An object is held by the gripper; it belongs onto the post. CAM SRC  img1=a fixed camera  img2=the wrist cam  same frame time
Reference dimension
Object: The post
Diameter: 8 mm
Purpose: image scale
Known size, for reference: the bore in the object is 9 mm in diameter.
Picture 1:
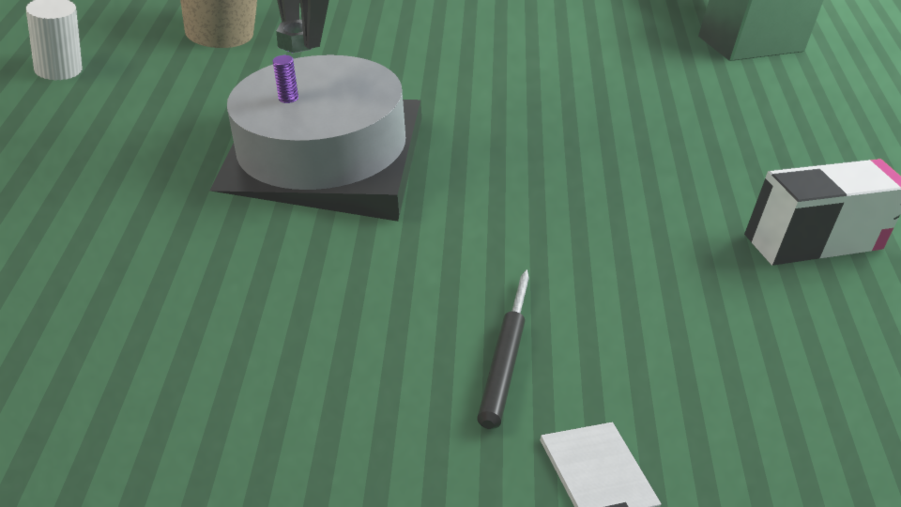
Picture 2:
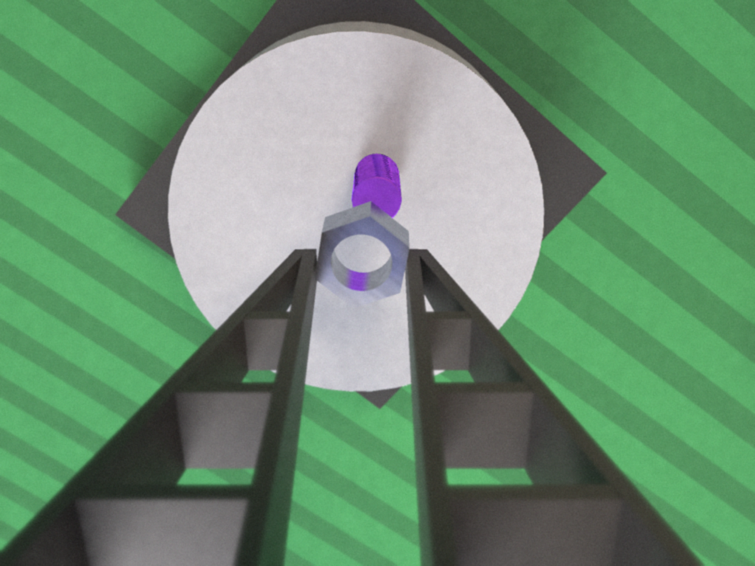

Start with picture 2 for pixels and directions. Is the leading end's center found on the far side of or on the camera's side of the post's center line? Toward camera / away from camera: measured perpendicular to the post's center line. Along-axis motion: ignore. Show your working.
Picture 2: leading end at (363, 245), post at (376, 200)
Picture 1: leading end at (297, 44), post at (282, 59)
Let g be the gap along the axis, d the offset away from picture 2's camera, and s the offset to the right in picture 2
s ≈ -1.9 mm
In picture 2 it looks 6.8 mm out along the axis: 0.27 g + 0.96 d + 0.03 s = 6.8
In picture 1 it looks 4.7 mm out along the axis: 0.9 g + 0.16 d + 0.41 s = 4.7
Solving: g = 5.1 mm, d = 5.7 mm
Final answer: far side
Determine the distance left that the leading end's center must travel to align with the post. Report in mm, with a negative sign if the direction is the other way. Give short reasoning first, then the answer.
Leading end at (363, 245), post at (376, 200)
Gap along the axis ≈ 5.0 mm
Pushed straight on, it lands at (363, 235)
Its miss has a component of 11.9 px left
Scale that way ≈ 6.36 px/mm
Offset = 11.9 / 6.36 = 1.9 mm
Final answer: -1.9
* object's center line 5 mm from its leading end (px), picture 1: (296, 32)
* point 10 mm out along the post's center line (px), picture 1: (278, 34)
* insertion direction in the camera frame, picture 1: [0.04, 0.80, 0.60]
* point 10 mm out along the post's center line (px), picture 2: (376, 219)
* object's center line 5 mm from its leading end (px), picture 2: (361, 258)
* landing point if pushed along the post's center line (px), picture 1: (298, 57)
